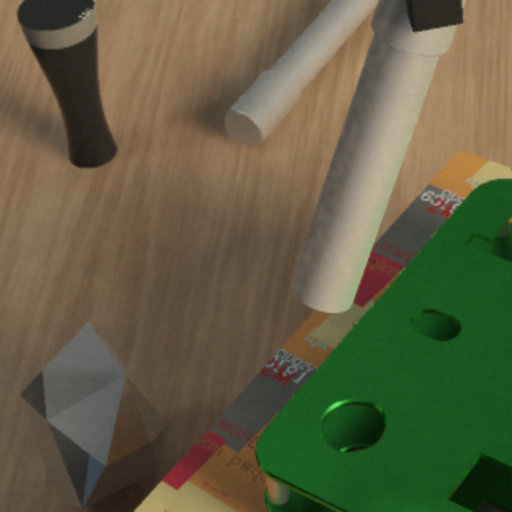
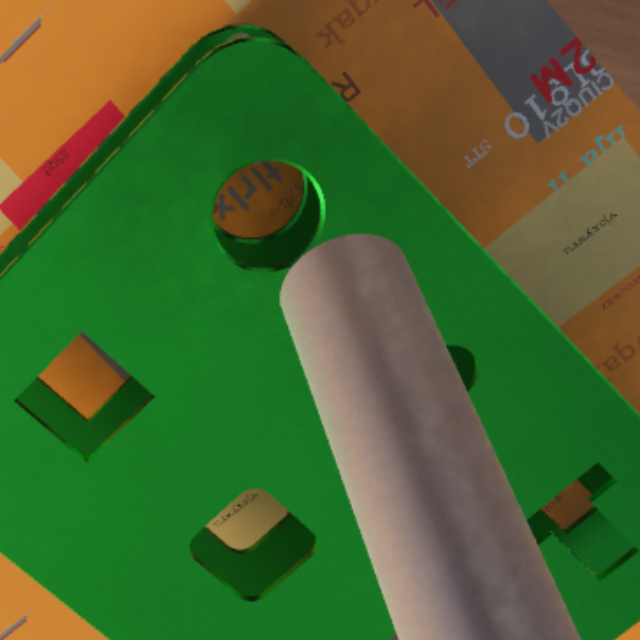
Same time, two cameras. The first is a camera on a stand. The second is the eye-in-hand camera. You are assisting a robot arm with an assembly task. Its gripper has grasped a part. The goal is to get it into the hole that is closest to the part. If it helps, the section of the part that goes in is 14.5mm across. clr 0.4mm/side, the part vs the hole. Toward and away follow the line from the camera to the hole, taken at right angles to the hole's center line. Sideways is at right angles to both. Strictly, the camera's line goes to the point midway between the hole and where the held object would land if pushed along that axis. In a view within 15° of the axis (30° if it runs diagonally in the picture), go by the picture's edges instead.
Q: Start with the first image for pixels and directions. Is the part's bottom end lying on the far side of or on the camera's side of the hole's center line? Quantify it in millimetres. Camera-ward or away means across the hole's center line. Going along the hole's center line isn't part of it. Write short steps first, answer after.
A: The first image: tip at (321,293), hole at (352,424)
The second image: tip at (343,285), hole at (267,216)
Let g be the gap along the axis, d the offset away from the first image's camera, and s the offset to the right in the first image
s ≈ -2.2 mm
In the first image it looks 29.4 mm out along the axis: 0.66 g + 0.75 d = 29.4
In the second image it looks 3.9 mm across the axis (right is positive): 0.85 d - 0.52 s = 3.9
Solving: g = 40.9 mm, d = 3.2 mm
Final answer: Far side, 3.2 mm
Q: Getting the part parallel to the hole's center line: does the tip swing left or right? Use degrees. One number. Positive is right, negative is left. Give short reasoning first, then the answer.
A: Tip at (321,293)
50 mm back along its center line: (387,100)
If it were straight, that would be at (292,120)
The difference has a component of 98.0 px right
At about 4.79 px/mm, that's 98.0 / 4.79 = 20.5 mm
Its back end leans asin(20.5 / 50) = 24° that way, so its tip points left
Final answer: 24
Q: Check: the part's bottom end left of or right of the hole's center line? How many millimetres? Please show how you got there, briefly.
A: Tip at (321,293), hole at (352,424)
Gap along the axis ≈ 40.7 mm
Pushed straight in, it lands at (341,416)
Its miss has a component of 9.4 px left
Scale that way ≈ 4.24 px/mm
Offset = 9.4 / 4.24 = 2.2 mm
Final answer: Left, 2.2 mm
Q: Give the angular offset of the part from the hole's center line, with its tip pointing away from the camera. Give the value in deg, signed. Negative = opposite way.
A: -10
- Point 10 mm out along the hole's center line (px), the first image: (348,396)
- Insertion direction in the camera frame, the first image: [0.12, 0.79, 0.60]
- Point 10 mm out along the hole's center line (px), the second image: (276,234)
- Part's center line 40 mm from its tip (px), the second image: (460,574)
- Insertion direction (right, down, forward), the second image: [0.00, -0.45, 0.89]
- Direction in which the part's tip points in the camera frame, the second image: [-0.15, -0.77, 0.62]
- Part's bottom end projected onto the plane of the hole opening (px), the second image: (292,201)
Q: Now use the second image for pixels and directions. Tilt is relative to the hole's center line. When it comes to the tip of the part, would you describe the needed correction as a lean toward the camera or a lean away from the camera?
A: Away
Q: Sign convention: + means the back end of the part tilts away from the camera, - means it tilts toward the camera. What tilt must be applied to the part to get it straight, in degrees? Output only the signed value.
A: -26
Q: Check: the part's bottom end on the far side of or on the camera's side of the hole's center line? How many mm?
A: 0.0 mm
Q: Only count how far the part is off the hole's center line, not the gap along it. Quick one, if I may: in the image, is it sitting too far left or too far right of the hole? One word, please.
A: right
